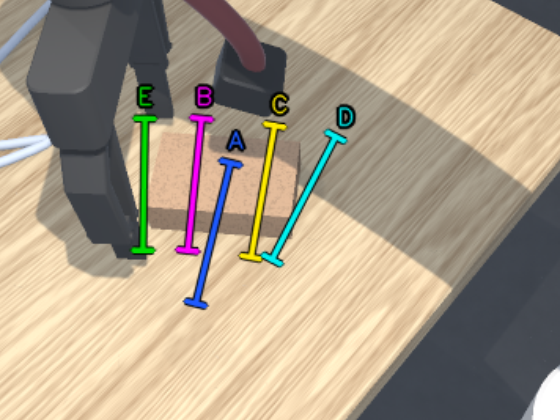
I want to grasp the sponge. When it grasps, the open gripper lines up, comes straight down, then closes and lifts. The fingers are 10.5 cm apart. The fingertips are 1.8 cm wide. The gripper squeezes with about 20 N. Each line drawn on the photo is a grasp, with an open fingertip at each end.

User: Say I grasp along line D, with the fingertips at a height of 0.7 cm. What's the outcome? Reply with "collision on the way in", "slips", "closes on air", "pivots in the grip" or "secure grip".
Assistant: slips
